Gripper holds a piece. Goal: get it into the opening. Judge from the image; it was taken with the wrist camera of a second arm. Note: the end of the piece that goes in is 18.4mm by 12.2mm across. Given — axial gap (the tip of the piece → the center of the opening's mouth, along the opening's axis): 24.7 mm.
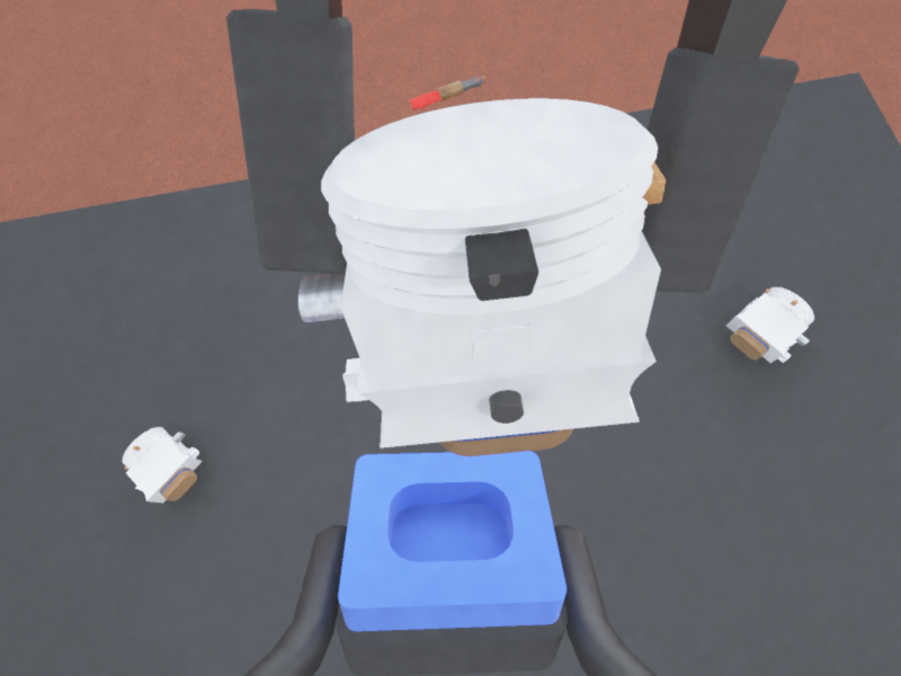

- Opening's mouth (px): (450, 519)
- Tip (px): (503, 415)
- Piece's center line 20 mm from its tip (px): (495, 312)
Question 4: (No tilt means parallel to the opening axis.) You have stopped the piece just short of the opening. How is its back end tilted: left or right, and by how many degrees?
Left, 6.2°
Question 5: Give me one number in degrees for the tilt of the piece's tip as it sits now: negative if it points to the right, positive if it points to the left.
-6.2°
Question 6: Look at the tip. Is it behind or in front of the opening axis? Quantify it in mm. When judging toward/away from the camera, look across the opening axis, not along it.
1.0 mm behind
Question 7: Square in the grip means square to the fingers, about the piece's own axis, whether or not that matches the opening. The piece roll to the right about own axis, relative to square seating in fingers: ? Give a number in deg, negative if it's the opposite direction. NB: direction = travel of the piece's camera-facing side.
1.4
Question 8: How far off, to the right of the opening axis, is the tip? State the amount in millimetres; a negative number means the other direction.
7.1
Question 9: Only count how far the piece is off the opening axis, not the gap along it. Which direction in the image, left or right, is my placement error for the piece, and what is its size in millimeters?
Right, 7.1 mm
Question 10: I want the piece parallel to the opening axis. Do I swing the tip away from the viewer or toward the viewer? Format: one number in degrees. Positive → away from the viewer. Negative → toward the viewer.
-9.1
